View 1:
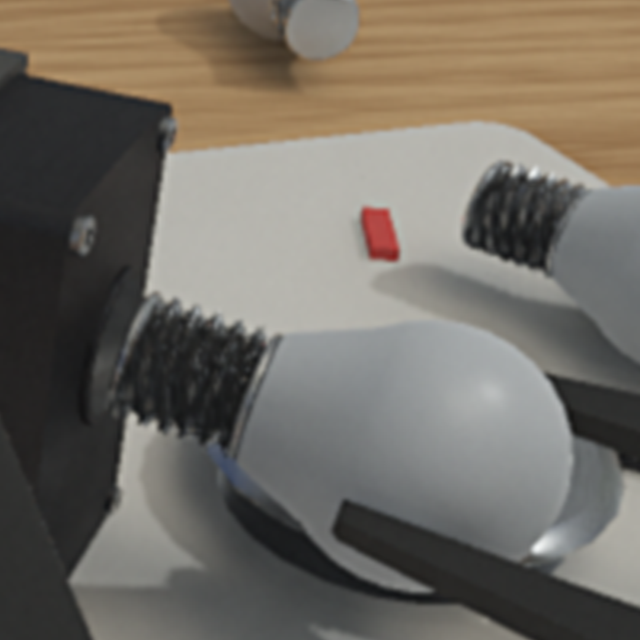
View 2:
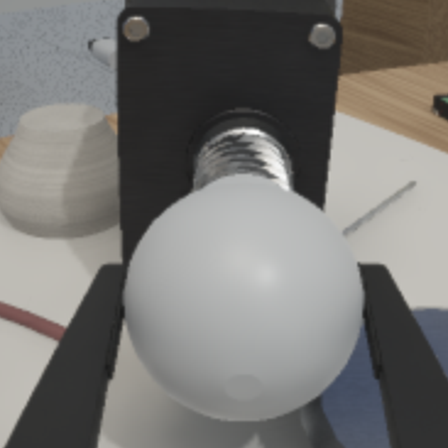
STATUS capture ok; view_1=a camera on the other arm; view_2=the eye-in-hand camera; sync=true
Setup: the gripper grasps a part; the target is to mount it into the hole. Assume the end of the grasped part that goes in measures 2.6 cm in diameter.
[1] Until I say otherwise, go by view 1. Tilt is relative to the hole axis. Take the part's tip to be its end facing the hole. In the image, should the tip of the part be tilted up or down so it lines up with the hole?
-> down
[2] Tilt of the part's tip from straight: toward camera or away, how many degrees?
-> Toward, 3°
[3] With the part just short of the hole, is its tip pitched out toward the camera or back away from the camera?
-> Out toward the camera
